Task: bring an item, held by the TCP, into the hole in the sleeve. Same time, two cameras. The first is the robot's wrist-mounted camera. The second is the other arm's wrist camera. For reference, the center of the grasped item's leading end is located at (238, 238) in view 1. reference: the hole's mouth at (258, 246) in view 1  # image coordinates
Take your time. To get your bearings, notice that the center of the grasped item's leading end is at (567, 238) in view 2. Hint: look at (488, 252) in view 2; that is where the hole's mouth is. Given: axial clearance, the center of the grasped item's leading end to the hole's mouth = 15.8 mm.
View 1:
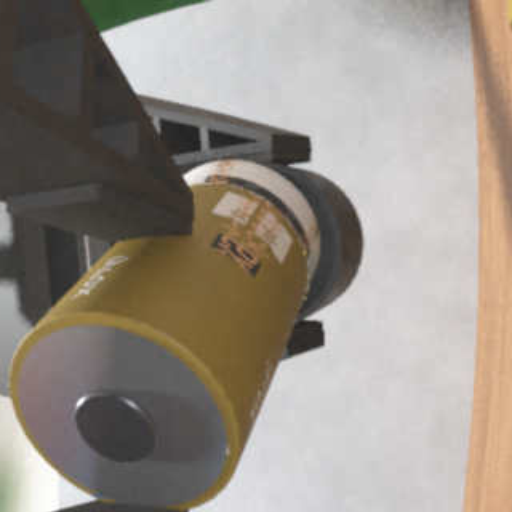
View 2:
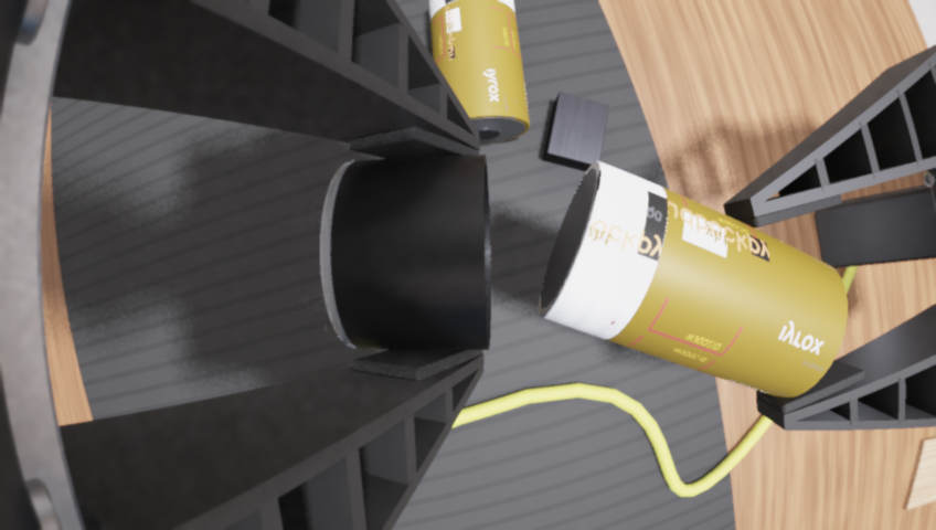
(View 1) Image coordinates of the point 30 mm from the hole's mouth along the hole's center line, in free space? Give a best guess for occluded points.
(205, 255)

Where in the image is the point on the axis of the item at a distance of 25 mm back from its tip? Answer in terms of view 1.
(201, 295)

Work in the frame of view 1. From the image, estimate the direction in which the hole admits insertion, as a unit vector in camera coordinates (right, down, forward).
[0.44, -0.21, 0.87]

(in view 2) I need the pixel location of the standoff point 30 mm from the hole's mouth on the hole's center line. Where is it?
(637, 249)

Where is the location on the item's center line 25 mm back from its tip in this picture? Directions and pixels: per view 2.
(675, 279)

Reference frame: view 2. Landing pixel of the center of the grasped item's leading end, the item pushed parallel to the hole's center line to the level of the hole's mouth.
(488, 239)

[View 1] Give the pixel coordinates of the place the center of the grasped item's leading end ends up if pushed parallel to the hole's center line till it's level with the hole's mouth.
(263, 235)

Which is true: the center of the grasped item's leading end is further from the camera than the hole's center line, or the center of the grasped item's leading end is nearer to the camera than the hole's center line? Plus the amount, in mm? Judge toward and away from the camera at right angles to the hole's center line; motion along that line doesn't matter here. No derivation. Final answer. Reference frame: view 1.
2 mm nearer

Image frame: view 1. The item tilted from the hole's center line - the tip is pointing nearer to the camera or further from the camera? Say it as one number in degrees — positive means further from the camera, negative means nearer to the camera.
1

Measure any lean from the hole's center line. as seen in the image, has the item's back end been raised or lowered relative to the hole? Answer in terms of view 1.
it's been lowered.

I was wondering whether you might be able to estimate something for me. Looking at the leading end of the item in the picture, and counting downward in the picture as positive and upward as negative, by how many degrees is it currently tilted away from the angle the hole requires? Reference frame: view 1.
-21°

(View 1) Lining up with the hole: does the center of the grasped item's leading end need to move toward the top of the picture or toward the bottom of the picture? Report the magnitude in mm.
2 mm down

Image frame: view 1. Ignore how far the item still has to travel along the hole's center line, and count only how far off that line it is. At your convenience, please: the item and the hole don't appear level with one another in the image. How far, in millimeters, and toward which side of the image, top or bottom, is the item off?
Toward the top, 2 mm

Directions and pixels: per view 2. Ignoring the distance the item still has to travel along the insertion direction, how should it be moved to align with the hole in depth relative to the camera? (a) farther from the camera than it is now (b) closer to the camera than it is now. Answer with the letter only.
b

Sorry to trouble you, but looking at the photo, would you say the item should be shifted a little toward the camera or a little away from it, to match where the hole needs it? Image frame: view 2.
toward

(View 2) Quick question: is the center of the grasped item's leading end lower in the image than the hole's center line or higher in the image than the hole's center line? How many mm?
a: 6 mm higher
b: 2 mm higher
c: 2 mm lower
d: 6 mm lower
b

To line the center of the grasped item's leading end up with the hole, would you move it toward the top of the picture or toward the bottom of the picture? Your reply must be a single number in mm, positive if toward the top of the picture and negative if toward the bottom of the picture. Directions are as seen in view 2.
-2
